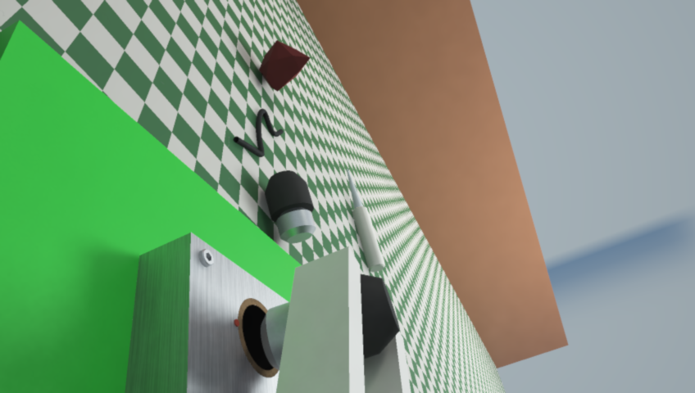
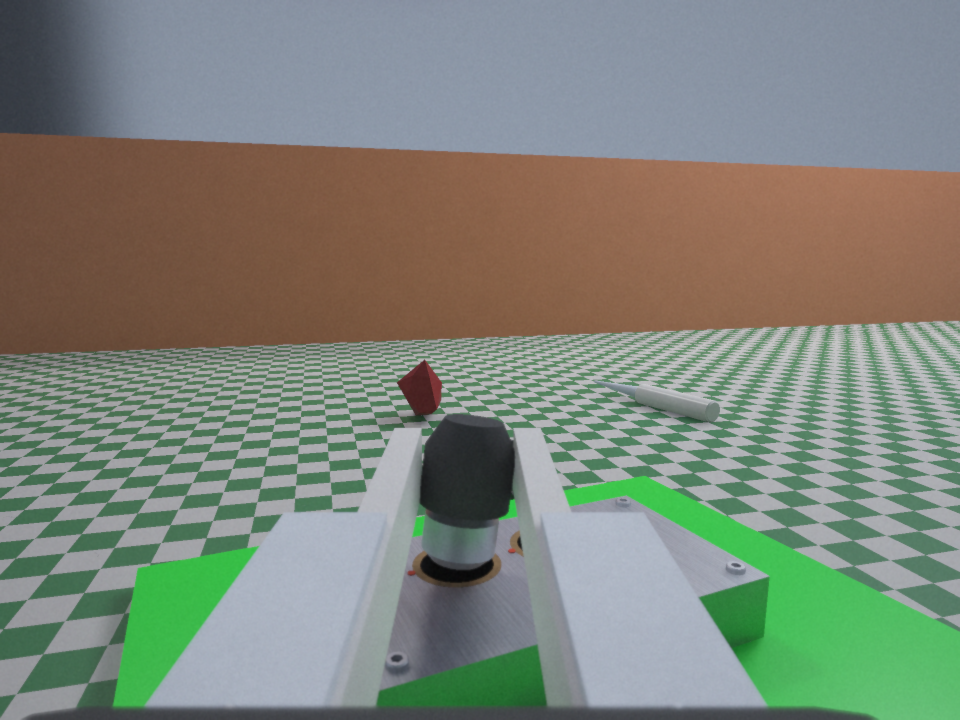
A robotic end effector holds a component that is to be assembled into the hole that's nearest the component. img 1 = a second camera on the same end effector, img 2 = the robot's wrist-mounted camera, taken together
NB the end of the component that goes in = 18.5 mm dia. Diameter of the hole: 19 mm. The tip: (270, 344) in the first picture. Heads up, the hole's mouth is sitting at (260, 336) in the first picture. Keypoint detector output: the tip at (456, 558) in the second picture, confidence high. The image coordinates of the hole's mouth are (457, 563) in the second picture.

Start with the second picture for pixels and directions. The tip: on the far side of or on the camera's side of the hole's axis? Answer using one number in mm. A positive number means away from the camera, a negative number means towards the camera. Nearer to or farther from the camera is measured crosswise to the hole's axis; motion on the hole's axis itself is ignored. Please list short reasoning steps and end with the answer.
The second picture: tip at (456, 558), hole at (457, 563)
The first picture: tip at (270, 344), hole at (260, 336)
Let g be the gap along the axis, d the offset away from the second picture's camera, and s the offset to the right in the second picture
s ≈ 0.0 mm
In the second picture it looks 1.3 mm out along the axis: 0.88 g + 0.47 d = 1.3
In the first picture it looks 2.8 mm across the axis (down is positive): -0.65 d + 0.76 s = 2.8
Solving: g = 3.8 mm, d = -4.3 mm
So: -4.3
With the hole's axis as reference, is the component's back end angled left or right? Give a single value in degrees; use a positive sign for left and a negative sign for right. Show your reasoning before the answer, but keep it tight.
Tip at (456, 558)
30 mm back along its center line: (471, 440)
If it were straight, that would be at (456, 442)
The difference has a component of 15.8 px right
At about 4.12 px/mm, that's 15.8 / 4.12 = 3.8 mm
Its back end leans asin(3.8 / 30) = 7° that way, so its tip points left
So: -7
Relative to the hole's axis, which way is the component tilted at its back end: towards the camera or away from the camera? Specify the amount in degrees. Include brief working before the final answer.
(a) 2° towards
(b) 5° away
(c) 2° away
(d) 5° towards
If it were straight, the component would be seen about 62° from end-on
It's seen about 67° from end-on
Its back end leans 67 - 62 = 5° away from the camera, so its tip points towards the camera
So: b
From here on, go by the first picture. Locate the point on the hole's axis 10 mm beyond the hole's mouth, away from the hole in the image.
(291, 325)
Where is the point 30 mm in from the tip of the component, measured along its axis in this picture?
(373, 310)
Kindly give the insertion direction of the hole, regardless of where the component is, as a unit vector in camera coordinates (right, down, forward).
[-0.90, 0.39, 0.21]
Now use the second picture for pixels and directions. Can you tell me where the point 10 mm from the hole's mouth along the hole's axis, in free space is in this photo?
(456, 527)
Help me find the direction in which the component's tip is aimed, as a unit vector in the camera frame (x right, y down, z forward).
[-0.13, 0.99, 0.09]
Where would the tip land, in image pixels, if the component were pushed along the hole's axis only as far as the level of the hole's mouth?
(456, 572)
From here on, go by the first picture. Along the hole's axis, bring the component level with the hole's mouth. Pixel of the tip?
(258, 348)
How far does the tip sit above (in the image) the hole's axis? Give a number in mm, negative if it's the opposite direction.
-2.8
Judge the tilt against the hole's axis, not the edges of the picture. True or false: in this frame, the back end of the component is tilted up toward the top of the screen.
False
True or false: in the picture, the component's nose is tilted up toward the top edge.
True
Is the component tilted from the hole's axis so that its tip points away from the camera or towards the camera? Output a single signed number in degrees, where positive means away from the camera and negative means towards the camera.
-9
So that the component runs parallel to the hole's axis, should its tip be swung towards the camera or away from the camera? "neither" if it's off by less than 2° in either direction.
Away
